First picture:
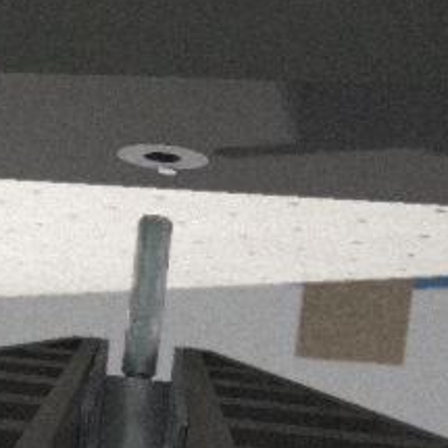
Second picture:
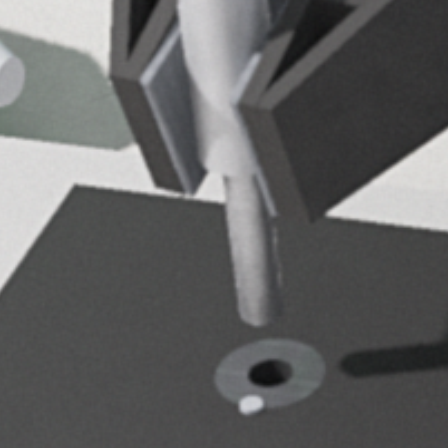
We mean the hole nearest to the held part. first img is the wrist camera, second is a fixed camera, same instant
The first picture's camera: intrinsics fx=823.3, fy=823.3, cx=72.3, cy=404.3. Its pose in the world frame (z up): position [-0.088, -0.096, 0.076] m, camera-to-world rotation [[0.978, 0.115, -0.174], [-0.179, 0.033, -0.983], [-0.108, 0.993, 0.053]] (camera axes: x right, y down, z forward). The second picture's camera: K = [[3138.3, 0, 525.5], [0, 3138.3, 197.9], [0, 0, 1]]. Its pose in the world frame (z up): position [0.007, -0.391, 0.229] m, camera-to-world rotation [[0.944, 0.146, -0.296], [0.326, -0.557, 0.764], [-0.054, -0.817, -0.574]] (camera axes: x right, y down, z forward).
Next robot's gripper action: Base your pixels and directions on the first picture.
It's lined up and straight, so push it straight in.
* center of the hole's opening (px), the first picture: (162, 157)
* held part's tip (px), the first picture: (156, 216)
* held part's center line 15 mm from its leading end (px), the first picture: (141, 351)
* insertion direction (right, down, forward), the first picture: [0.11, -0.99, -0.05]
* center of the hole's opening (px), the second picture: (270, 373)
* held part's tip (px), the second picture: (263, 316)
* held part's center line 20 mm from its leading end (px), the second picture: (239, 132)
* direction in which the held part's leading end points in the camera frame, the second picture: [0.05, 0.82, 0.57]
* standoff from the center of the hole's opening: 6.6 mm
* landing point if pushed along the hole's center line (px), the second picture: (270, 374)
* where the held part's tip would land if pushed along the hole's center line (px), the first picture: (162, 157)
